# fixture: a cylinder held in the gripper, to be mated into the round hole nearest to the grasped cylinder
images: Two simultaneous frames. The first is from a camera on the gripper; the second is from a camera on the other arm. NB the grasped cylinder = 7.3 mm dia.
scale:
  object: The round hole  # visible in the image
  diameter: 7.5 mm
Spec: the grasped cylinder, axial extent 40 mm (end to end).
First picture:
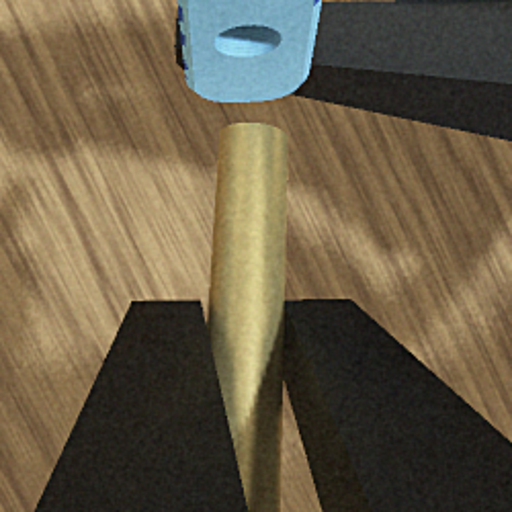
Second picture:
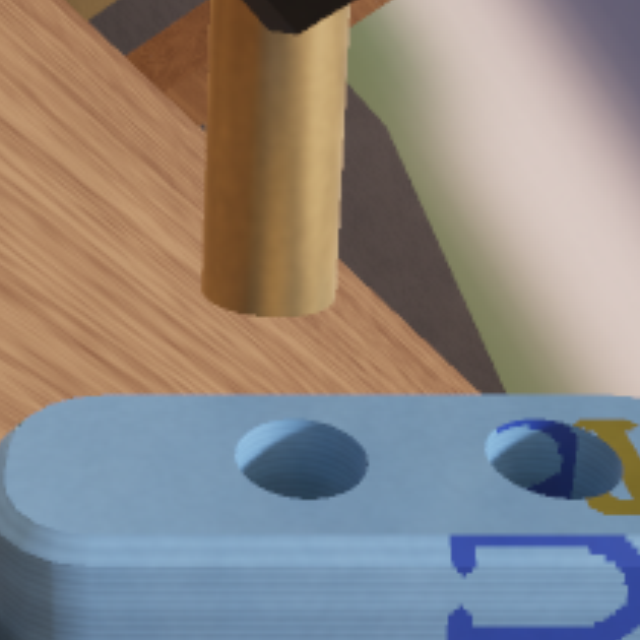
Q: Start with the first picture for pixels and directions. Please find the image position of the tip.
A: [253, 136]
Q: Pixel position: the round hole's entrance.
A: [247, 41]
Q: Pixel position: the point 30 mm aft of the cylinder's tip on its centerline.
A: [240, 450]
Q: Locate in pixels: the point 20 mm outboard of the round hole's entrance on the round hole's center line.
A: [264, 219]
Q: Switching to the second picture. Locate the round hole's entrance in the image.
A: [301, 457]
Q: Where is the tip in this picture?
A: [268, 291]
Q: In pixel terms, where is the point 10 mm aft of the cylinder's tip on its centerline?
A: [275, 113]
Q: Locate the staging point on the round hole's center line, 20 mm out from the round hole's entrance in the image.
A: [315, 128]
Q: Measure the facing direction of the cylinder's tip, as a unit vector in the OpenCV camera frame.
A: [-0.02, 0.98, 0.18]
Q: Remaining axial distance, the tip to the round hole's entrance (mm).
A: 10.4 mm
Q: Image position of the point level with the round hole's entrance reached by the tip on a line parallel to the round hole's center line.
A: [262, 455]
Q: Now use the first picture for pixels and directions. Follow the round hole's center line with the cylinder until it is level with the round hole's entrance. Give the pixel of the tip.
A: [245, 50]
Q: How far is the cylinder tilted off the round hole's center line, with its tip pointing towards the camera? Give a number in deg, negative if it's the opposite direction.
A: -2
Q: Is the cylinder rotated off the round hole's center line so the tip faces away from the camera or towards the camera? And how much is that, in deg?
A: away, 2°
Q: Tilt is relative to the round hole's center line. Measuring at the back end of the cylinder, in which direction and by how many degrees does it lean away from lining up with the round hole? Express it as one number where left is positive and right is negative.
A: +7°
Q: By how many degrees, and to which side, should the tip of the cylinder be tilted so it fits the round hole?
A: 7° to the left
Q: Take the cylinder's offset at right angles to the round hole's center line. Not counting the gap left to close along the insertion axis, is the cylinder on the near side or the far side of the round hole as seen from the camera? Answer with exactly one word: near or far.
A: far
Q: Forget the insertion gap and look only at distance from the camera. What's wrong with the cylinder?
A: Too far from the camera.
